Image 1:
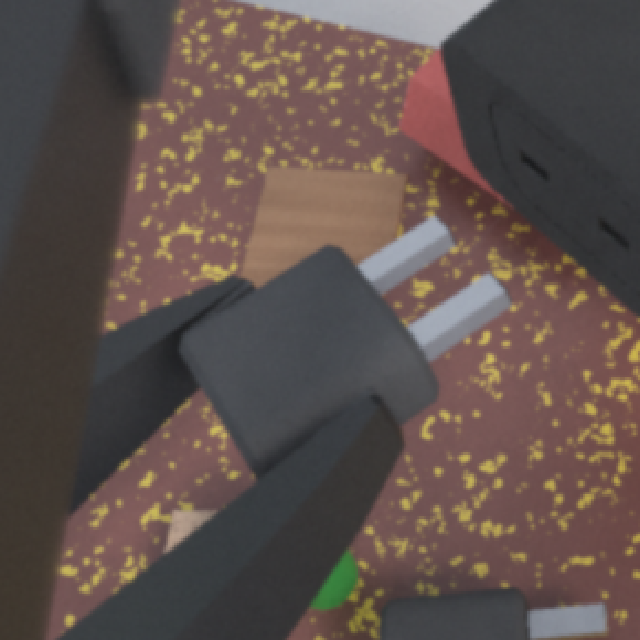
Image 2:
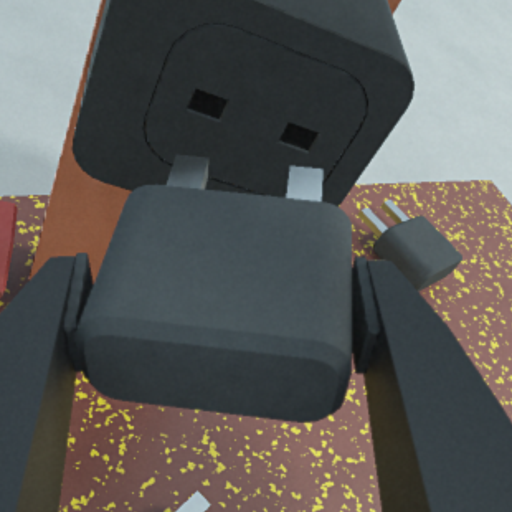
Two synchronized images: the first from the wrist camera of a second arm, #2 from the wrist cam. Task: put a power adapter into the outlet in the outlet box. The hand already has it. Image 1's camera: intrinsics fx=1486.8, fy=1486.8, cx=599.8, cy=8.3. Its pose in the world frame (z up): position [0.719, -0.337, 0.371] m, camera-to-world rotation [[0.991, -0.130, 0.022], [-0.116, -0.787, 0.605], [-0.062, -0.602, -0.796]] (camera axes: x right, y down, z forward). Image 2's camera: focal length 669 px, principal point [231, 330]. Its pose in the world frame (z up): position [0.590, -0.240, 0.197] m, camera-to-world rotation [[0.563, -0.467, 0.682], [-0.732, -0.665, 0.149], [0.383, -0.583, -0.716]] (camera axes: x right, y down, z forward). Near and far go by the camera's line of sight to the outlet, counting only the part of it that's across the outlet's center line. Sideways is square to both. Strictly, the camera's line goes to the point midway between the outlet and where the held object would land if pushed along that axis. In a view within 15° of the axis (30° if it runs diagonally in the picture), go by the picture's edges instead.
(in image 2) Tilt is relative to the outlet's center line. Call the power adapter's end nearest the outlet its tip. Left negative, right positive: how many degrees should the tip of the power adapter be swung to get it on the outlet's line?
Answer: -8°
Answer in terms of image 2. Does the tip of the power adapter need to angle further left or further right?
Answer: Further left
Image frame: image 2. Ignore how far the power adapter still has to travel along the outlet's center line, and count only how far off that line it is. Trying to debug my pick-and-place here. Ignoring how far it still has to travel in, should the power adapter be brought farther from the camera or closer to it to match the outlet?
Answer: Farther
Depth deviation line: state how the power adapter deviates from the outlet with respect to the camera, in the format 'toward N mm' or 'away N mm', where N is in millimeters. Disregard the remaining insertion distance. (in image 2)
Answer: toward 5 mm
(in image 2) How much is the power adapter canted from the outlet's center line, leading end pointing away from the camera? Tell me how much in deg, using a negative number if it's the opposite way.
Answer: +4
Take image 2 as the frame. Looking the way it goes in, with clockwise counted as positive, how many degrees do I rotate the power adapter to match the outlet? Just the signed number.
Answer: +21
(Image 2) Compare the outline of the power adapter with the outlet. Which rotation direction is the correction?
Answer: Clockwise
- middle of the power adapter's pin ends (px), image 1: [473, 257]
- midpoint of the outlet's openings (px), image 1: [573, 201]
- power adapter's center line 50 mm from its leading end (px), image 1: [236, 415]
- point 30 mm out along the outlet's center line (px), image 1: [458, 305]
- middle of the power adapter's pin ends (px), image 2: [248, 169]
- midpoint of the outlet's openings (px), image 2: [254, 122]
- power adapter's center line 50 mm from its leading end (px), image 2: [212, 366]
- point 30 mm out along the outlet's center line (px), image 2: [259, 213]
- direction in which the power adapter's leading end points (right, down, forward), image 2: [0.12, -0.73, 0.67]
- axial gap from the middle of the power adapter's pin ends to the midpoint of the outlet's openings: 22 mm
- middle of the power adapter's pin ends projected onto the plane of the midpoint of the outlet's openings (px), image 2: [245, 104]
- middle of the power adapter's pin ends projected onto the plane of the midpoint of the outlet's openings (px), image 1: [559, 181]
